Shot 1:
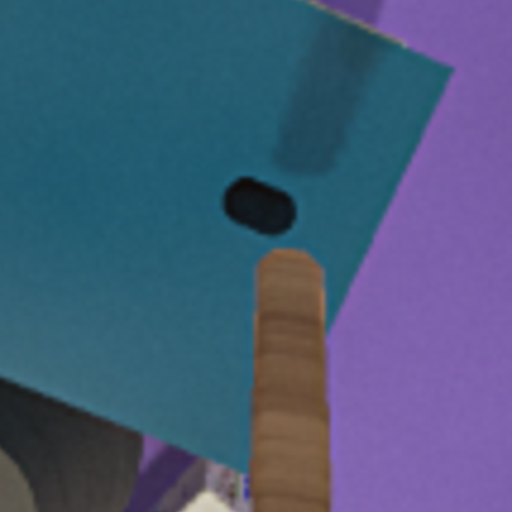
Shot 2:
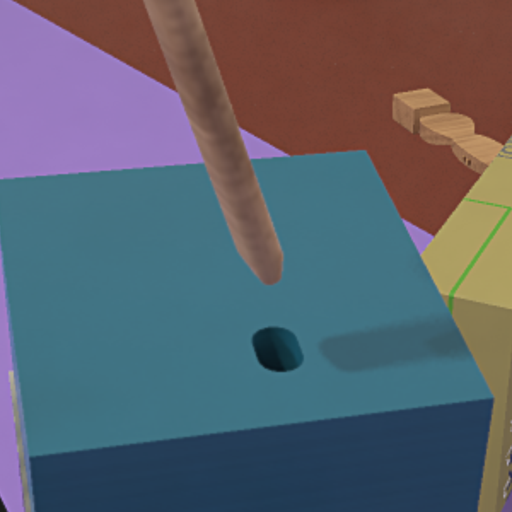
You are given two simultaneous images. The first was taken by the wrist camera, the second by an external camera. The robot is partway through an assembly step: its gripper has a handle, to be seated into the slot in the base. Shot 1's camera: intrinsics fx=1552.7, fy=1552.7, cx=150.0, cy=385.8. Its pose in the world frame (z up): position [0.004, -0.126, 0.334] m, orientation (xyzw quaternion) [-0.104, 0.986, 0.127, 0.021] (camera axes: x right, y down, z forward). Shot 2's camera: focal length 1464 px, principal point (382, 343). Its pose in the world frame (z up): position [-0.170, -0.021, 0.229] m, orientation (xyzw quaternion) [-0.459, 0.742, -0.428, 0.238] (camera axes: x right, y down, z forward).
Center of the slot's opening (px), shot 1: (259, 207)
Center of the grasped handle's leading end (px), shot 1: (289, 258)
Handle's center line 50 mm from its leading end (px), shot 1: (290, 486)
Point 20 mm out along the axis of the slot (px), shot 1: (274, 234)
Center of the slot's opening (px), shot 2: (277, 348)
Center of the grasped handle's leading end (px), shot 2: (267, 274)
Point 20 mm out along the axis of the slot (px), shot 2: (281, 235)
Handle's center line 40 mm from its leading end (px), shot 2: (177, 25)
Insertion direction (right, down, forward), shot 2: [-0.07, 0.79, 0.61]
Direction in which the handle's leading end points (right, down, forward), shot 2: [0.22, 0.71, 0.67]
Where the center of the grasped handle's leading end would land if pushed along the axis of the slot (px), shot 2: (265, 366)
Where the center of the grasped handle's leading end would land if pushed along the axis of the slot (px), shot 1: (276, 234)
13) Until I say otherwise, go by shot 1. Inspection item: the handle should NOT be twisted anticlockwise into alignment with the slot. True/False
True
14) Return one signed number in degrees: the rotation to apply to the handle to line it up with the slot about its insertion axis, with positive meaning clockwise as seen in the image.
14.6
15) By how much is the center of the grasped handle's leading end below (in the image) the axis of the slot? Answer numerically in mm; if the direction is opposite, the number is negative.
4
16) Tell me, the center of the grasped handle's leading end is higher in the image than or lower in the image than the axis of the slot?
Lower
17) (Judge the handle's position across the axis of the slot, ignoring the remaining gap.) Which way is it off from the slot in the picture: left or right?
Right
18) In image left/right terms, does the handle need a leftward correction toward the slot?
Yes
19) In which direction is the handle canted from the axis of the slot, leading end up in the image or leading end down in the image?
Up
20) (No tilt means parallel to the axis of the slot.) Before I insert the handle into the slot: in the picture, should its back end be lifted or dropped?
Lifted
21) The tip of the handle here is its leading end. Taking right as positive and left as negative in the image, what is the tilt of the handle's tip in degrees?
5.8°
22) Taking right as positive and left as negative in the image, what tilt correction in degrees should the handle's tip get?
-5.8°
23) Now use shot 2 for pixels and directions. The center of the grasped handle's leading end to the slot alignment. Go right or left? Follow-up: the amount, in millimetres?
Right, 2 mm
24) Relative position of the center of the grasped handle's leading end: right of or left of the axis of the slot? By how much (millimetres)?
Left, 2 mm
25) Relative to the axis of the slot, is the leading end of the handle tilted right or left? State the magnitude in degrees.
Right, 16.7 deg
